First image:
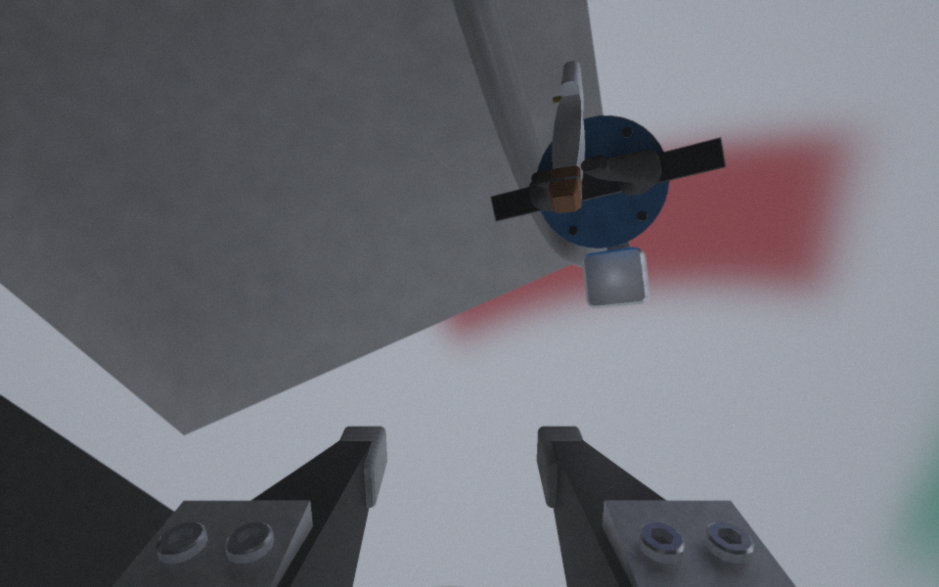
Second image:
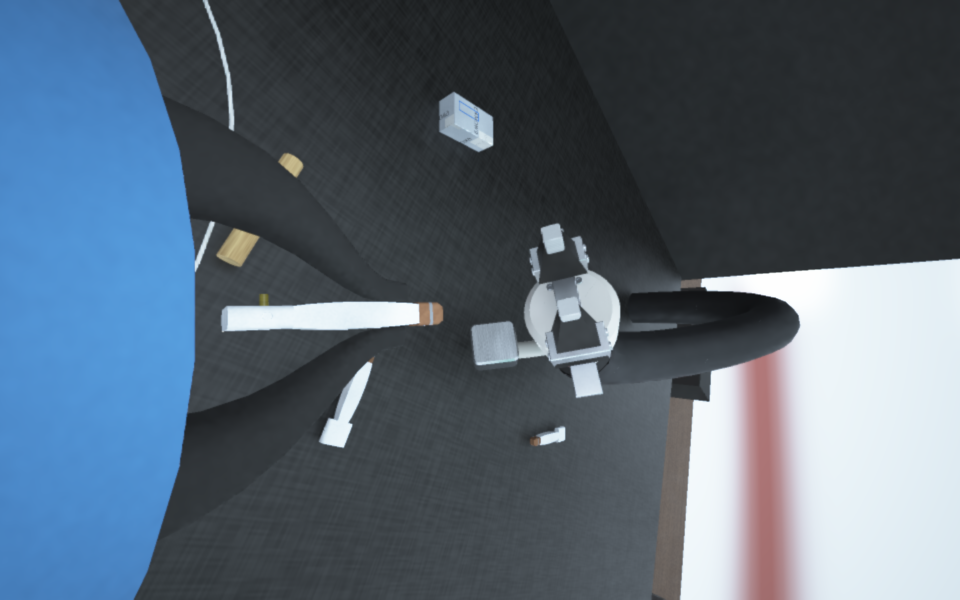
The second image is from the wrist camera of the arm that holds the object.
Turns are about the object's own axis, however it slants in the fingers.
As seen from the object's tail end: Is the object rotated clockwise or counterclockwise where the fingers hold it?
Counterclockwise
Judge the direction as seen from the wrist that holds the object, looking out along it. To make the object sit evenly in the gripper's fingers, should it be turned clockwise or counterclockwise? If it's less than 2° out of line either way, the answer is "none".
Clockwise
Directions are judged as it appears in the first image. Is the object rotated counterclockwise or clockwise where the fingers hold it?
Clockwise
